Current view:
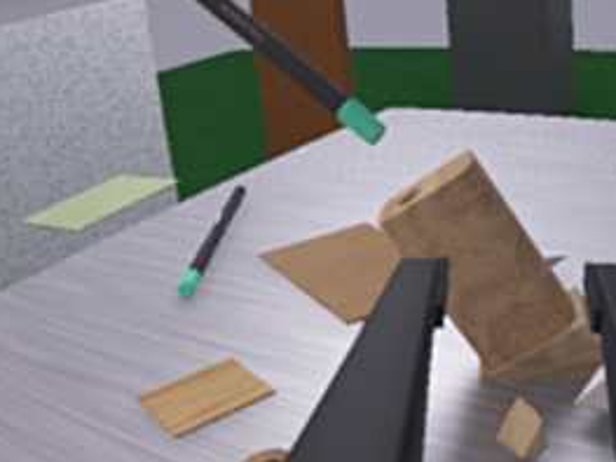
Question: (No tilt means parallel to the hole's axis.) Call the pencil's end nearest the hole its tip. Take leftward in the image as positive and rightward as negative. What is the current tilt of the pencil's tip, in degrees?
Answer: -14°

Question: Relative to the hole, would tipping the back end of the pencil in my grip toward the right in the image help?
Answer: Yes

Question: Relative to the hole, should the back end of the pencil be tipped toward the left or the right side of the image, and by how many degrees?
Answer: Toward the right side, 14 degrees

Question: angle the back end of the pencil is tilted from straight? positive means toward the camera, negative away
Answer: -16°

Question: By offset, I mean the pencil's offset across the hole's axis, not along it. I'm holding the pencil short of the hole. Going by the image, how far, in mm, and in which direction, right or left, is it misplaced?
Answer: 3.5 mm, right

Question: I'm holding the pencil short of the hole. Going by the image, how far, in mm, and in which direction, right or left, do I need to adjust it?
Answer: 3.5 mm, left
